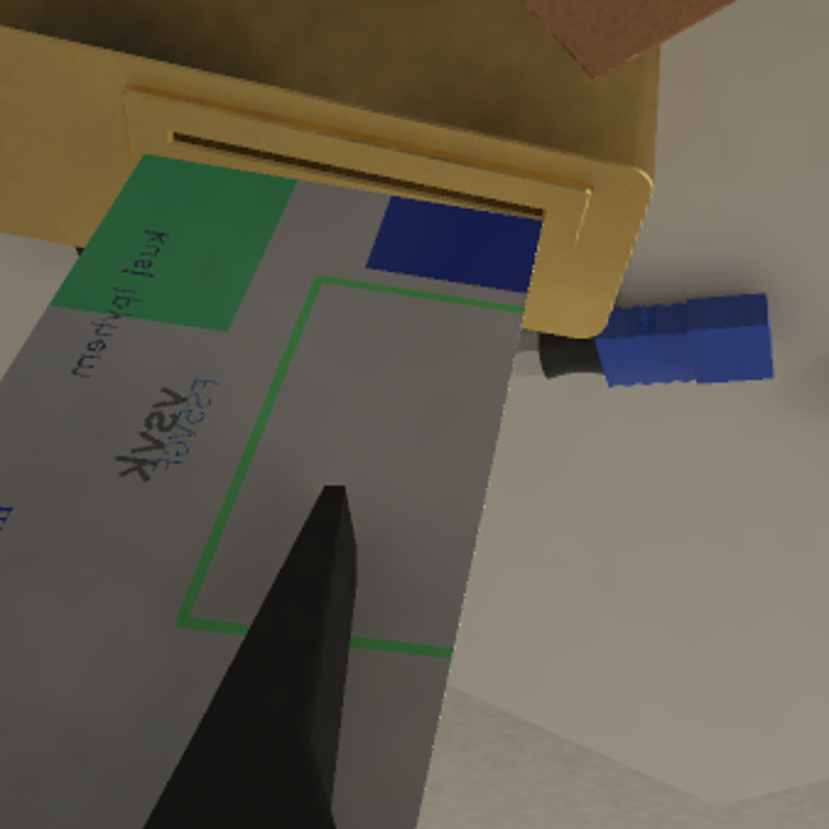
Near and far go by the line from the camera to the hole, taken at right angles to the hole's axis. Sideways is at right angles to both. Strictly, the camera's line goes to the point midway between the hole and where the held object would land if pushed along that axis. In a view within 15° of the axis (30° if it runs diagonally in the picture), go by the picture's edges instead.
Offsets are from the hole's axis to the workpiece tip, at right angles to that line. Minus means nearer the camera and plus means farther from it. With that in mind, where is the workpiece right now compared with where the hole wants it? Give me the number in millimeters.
-8.3 mm

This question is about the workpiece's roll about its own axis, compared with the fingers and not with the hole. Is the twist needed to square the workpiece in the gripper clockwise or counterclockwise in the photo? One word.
counterclockwise

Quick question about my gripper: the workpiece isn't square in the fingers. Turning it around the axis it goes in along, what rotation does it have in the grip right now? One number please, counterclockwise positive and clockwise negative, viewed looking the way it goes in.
-12°

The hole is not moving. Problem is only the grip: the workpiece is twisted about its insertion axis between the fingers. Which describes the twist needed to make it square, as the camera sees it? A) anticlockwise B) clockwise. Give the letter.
A

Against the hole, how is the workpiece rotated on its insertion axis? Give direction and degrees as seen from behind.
Anticlockwise 5°

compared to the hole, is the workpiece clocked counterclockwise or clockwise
counterclockwise

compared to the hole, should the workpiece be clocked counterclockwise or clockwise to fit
clockwise

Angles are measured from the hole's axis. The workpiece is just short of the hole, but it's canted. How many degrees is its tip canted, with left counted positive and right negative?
-2°

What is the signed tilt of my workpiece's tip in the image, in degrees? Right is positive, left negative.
2°

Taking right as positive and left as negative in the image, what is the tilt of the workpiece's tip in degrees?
2°
